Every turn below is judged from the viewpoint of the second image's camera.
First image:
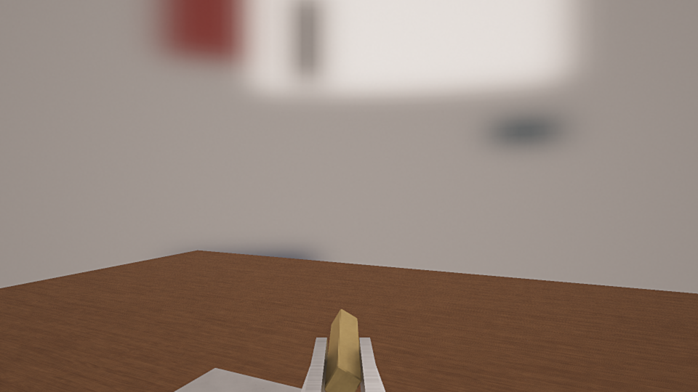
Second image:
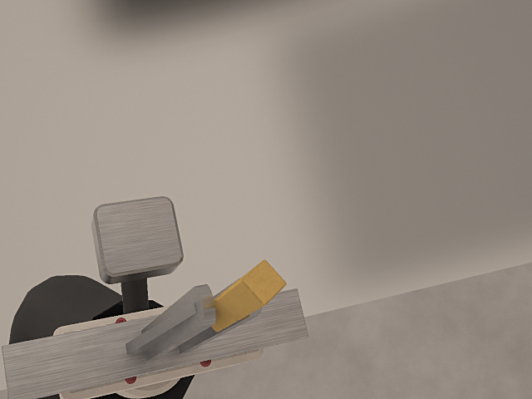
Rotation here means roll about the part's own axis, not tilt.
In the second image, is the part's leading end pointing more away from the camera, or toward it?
toward

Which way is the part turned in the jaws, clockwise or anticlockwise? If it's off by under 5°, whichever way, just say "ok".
anticlockwise
